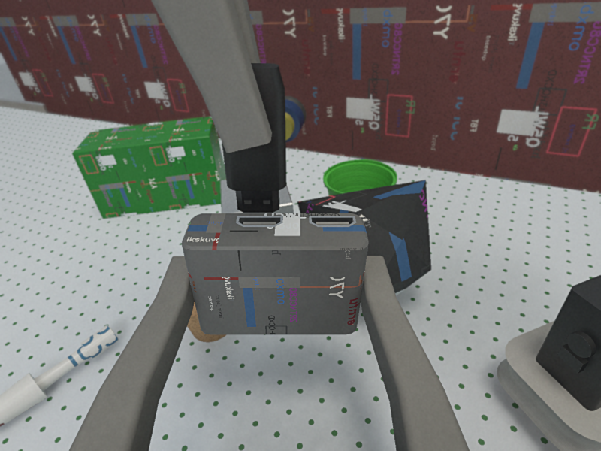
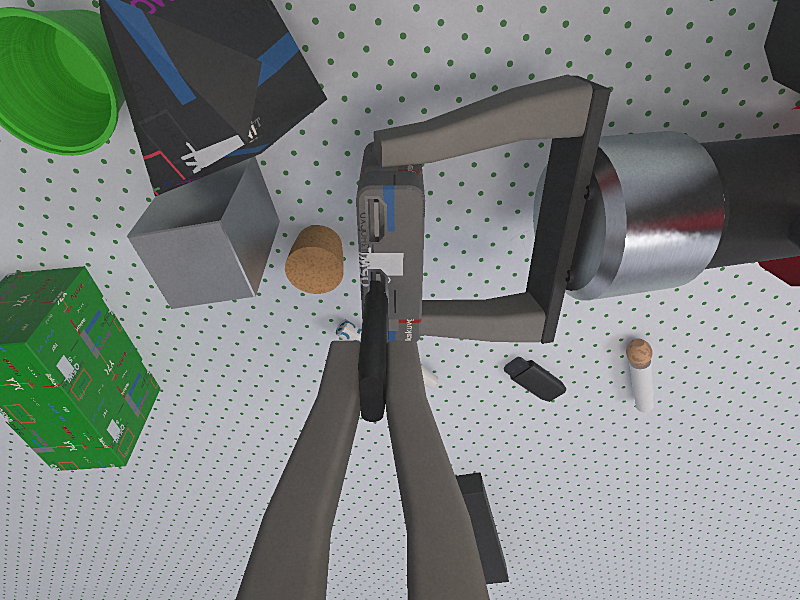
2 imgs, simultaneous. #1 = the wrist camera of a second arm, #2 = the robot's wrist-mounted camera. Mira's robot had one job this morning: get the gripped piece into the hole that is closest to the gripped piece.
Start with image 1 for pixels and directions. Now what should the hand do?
It's lined up and straight, so guide it straight in.
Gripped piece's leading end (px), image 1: (258, 209)
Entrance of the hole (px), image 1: (259, 221)
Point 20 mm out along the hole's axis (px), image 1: (255, 168)
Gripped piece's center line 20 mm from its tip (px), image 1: (254, 153)
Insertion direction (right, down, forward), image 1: [0.00, 0.81, 0.59]
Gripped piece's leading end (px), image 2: (377, 298)
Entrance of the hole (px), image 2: (378, 289)
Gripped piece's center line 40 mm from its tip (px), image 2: (372, 385)
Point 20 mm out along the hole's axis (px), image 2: (376, 327)
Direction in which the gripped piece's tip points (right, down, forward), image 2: [0.01, -0.58, 0.81]
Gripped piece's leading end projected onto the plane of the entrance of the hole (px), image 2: (378, 289)
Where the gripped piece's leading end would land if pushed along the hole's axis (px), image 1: (259, 221)
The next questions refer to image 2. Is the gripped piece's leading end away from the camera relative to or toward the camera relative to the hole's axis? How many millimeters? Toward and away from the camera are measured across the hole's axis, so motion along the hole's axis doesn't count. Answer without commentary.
0.0 mm
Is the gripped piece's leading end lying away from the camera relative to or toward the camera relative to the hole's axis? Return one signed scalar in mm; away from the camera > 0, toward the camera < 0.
0.0
